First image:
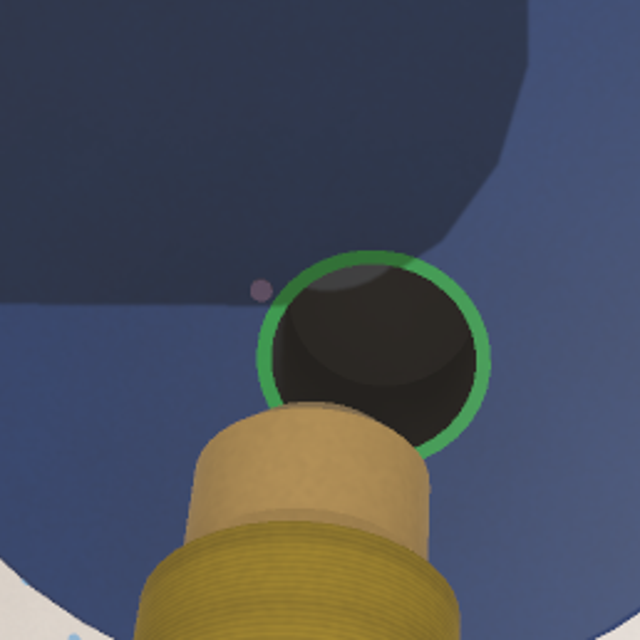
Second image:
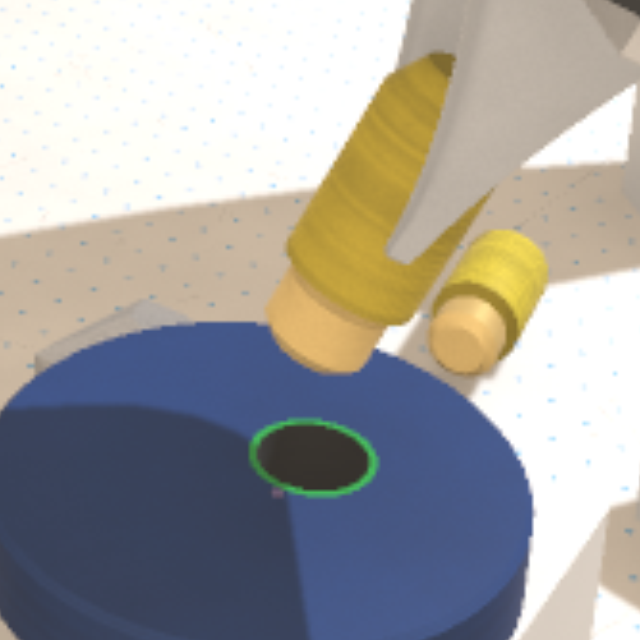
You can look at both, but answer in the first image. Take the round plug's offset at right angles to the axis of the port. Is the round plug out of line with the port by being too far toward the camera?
Yes

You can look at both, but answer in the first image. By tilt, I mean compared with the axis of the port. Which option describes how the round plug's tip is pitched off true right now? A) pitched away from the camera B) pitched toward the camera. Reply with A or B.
B

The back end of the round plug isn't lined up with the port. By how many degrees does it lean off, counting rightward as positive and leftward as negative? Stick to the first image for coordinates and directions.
+5°

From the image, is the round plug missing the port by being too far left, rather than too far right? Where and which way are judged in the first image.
Yes

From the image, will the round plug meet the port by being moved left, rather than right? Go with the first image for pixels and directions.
No

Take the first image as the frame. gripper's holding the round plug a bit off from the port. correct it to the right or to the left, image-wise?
to the right
